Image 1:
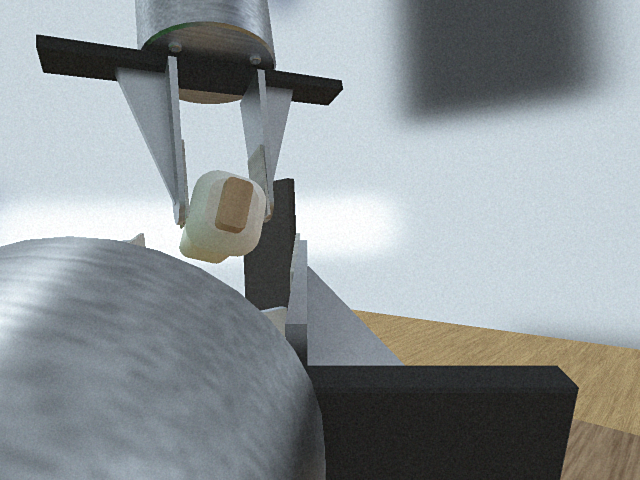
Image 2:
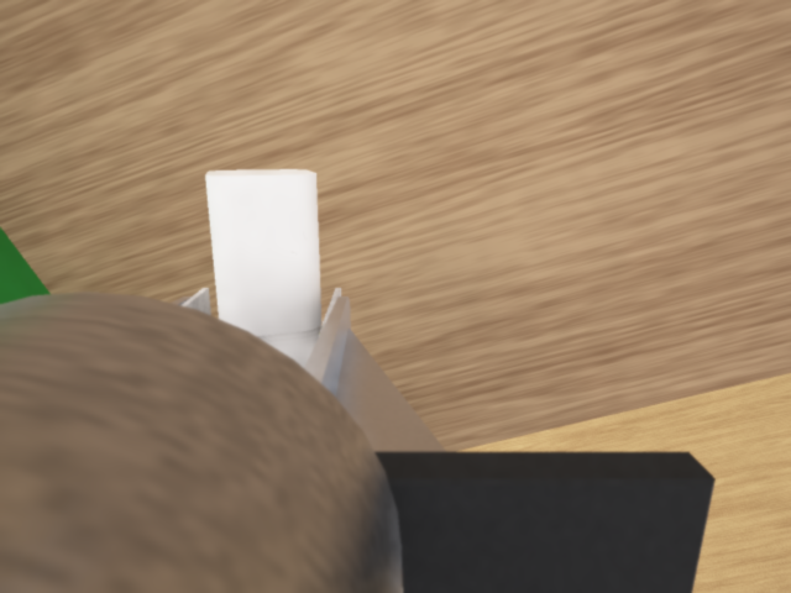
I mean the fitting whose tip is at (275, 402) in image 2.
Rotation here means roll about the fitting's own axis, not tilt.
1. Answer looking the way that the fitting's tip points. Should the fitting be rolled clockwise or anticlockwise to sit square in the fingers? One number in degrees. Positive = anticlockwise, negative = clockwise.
-17

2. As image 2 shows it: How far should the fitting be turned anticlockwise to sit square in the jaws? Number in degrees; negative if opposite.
-17

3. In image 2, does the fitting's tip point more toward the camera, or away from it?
away

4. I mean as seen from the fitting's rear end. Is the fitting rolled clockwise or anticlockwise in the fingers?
anticlockwise
